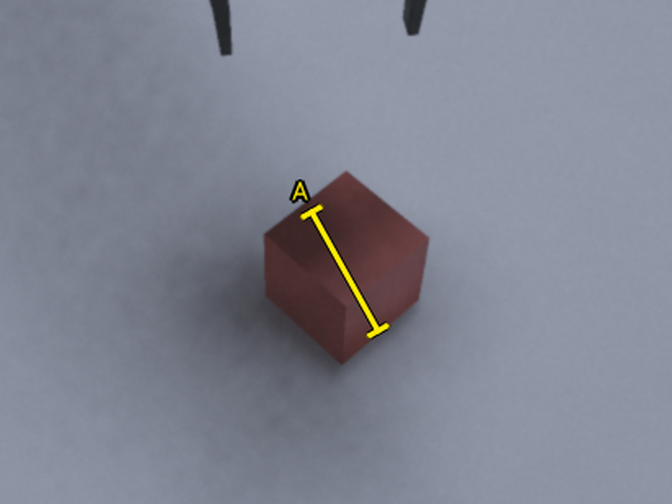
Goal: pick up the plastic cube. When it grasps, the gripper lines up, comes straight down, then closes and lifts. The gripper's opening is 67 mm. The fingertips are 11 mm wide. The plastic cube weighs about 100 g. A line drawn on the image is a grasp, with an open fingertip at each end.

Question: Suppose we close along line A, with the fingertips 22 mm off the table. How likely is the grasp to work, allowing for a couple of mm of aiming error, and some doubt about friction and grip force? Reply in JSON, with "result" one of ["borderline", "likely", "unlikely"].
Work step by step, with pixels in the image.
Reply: Open fingertips: (311, 212) and (377, 330)
Way in: clear.
The fingers overlap it by 27 mm from their tips.
Width at the pads: 54 mm
Once gripped, the pads press on it about 20° from head-on.
Weight: about 100 g
Center of mass: (344, 267), 1 mm horizontally from the middle of where it's gripped
The pads can hold that.
Answer: {"result": "likely"}
